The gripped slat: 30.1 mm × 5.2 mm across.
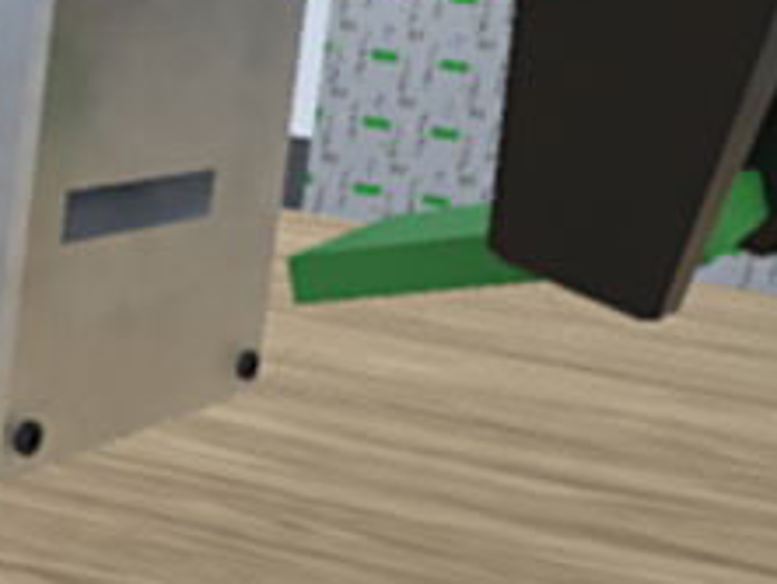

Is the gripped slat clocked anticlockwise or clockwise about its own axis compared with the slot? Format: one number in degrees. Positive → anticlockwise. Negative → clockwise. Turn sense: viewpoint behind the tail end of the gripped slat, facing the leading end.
2
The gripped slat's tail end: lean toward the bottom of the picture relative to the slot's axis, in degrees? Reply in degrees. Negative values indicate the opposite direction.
-20
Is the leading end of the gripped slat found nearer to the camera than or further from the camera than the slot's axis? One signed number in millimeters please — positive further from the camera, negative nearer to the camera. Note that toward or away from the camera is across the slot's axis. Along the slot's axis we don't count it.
0.2
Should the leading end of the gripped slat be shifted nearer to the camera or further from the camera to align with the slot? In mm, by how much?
0.2 mm nearer
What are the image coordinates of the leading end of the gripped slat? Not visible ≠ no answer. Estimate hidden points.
(345, 256)
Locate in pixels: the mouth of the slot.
(142, 204)
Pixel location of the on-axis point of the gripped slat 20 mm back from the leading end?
(518, 237)
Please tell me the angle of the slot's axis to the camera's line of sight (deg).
56
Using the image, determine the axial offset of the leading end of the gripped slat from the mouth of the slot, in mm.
28.0
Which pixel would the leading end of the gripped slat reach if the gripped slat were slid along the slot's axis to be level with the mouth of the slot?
(145, 200)
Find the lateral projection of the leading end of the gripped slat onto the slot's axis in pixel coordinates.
(343, 260)
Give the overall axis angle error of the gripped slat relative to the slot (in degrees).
20
